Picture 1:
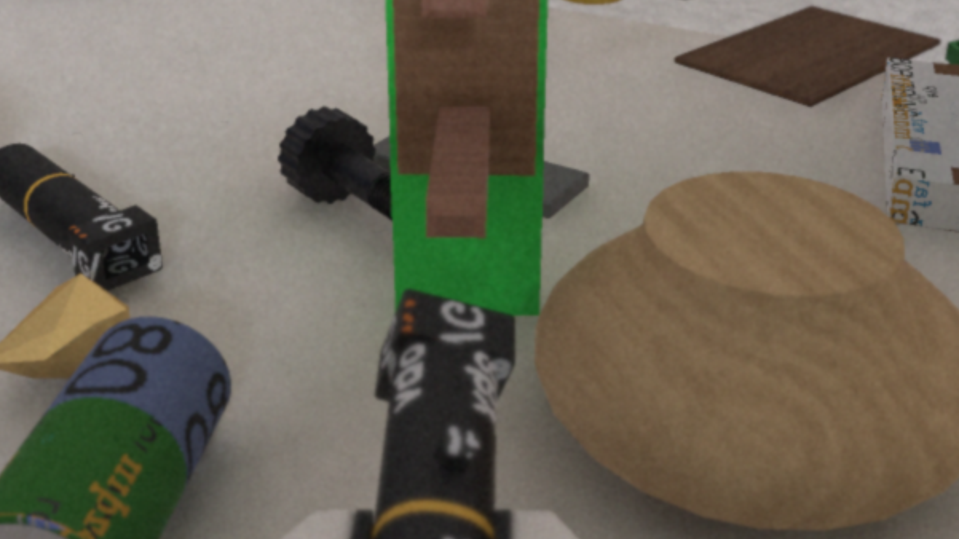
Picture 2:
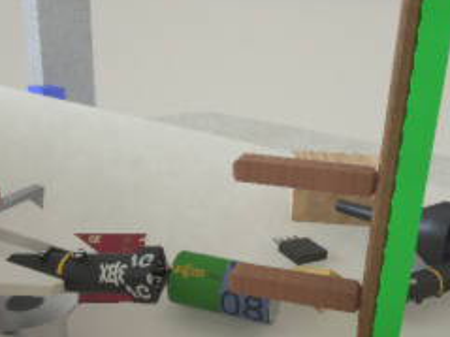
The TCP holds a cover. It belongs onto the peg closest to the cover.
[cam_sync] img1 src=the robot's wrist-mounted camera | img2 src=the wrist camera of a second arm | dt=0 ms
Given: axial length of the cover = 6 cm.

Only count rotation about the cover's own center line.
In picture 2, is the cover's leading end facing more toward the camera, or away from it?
Toward
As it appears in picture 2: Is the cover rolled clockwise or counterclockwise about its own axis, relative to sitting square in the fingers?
Counterclockwise
